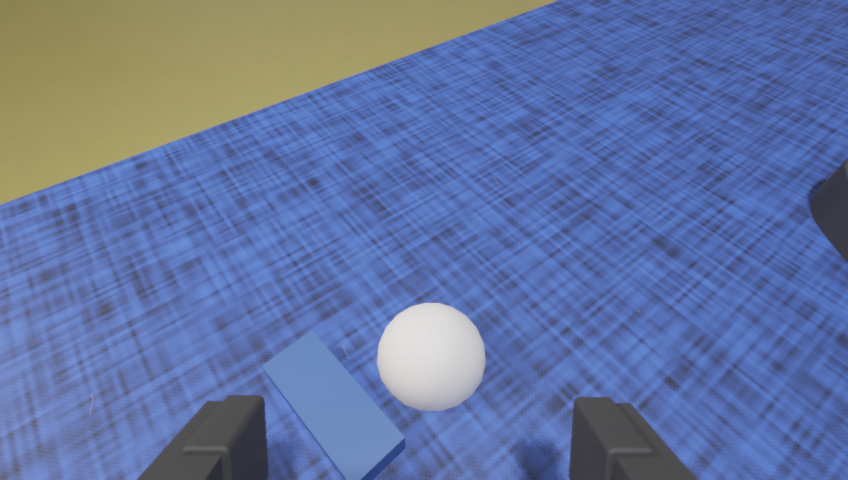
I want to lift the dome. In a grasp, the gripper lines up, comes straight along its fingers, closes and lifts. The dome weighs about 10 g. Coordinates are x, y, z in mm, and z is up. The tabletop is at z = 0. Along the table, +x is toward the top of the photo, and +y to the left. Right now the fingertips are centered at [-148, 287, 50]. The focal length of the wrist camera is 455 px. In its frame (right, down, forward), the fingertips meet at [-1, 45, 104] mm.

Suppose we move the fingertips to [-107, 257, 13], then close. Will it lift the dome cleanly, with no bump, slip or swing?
No.
